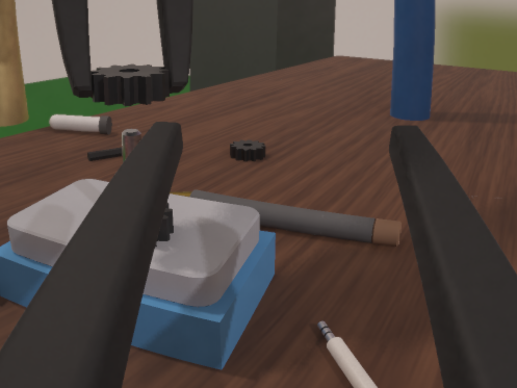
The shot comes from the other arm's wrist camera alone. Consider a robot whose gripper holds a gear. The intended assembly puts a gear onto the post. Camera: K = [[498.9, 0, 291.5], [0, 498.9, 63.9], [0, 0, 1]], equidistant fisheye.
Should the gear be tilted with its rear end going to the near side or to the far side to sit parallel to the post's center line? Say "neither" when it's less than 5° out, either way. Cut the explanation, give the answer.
neither
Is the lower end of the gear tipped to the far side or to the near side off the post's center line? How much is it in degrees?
far side, 1°
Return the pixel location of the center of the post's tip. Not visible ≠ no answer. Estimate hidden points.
(131, 130)
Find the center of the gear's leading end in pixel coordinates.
(130, 96)
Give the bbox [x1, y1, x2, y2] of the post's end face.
[124, 128, 138, 132]
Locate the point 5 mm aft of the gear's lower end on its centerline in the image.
(129, 83)
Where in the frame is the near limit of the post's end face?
(131, 132)
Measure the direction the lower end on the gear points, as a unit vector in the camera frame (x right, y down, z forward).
[-0.03, 0.99, 0.15]
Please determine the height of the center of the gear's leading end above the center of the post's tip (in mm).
13.0 mm
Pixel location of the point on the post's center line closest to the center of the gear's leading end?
(130, 96)
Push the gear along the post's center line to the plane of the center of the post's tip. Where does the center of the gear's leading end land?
(131, 130)
